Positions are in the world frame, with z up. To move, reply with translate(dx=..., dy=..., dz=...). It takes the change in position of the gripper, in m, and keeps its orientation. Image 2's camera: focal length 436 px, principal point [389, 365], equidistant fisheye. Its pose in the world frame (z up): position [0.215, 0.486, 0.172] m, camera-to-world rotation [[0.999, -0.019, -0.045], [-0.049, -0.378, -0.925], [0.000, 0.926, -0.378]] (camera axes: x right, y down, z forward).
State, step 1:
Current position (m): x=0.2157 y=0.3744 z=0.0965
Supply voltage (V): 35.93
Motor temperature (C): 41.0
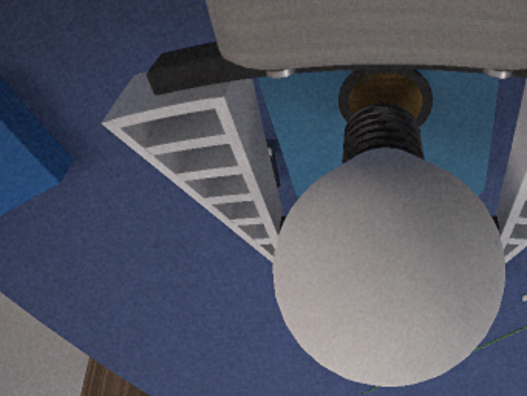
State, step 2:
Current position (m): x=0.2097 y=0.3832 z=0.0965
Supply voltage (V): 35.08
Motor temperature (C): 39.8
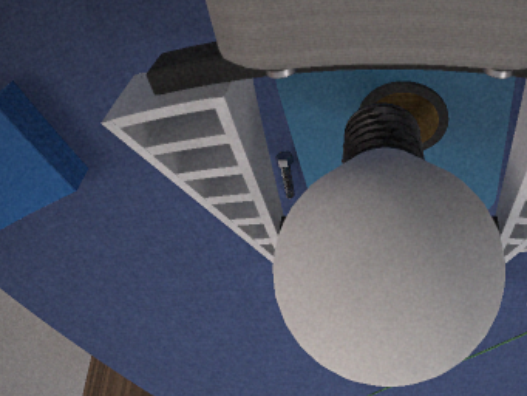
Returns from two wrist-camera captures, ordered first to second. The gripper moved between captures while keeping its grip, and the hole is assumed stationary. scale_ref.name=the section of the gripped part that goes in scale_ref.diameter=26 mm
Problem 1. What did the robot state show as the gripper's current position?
x=0.2097 y=0.3832 z=0.0965
